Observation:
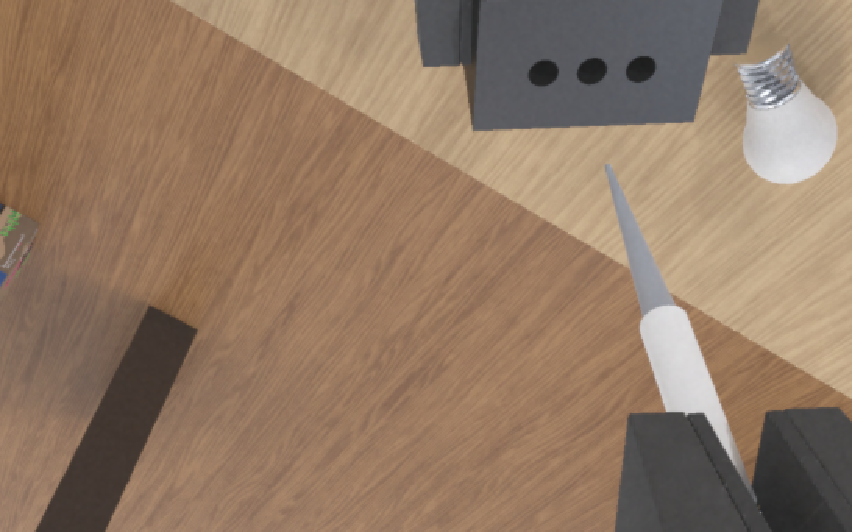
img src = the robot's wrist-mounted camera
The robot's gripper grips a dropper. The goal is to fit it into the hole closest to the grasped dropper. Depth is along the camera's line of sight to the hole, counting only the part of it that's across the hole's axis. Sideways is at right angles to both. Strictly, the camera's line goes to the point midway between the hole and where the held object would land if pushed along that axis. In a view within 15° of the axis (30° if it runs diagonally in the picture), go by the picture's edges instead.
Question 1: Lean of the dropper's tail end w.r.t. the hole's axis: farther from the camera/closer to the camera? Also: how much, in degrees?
closer, 2°
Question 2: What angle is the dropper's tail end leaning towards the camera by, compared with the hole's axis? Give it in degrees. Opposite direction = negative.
2
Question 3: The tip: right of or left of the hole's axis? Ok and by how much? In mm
left, 1.7 mm
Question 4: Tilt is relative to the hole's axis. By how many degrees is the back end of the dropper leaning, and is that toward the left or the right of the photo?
3°, toward the right.
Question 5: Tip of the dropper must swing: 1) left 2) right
2
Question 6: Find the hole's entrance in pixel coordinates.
(592, 71)
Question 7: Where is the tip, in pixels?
(607, 166)
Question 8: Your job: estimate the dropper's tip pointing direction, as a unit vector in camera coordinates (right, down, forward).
[-0.06, -0.75, 0.66]
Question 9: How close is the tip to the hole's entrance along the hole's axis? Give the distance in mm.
29.9 mm
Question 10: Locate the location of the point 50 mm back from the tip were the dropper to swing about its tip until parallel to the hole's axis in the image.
(660, 370)
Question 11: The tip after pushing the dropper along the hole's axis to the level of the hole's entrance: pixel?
(583, 71)
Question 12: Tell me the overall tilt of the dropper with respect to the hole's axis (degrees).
4°
